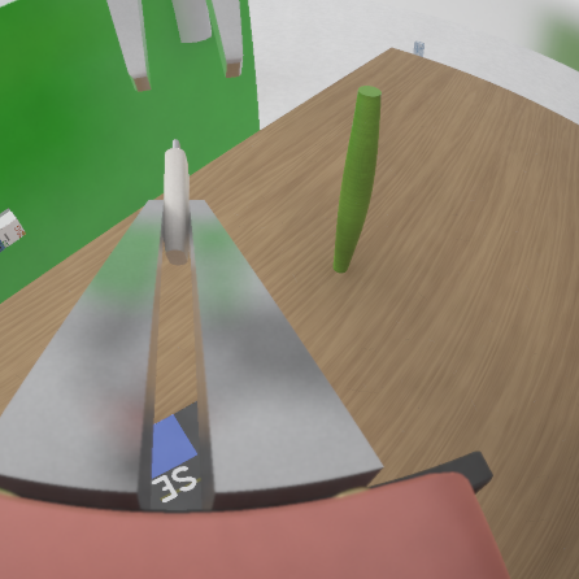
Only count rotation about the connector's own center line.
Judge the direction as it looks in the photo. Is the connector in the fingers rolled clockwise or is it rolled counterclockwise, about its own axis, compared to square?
Counterclockwise
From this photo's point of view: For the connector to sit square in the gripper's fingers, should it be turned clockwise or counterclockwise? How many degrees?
11 deg clockwise
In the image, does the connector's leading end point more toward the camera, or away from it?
Away
